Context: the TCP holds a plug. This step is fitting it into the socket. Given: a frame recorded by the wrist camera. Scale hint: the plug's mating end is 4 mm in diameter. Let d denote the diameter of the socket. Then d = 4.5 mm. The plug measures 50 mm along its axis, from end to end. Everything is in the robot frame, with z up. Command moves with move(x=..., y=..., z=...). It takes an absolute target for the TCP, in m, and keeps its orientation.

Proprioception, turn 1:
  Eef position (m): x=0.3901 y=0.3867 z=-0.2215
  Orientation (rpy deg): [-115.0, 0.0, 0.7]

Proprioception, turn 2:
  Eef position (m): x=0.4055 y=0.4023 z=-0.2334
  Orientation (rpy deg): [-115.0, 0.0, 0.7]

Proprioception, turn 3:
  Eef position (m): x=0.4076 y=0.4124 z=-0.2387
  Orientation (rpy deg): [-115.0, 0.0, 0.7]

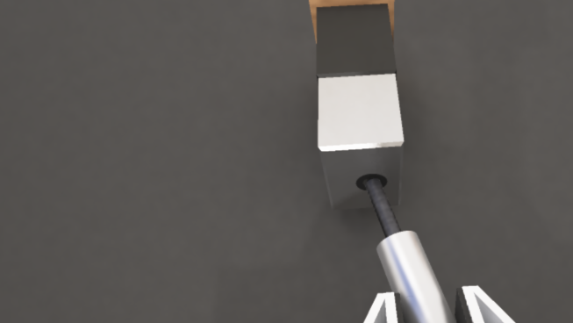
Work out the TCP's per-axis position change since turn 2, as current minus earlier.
x=0.0021 y=0.0101 z=-0.0053
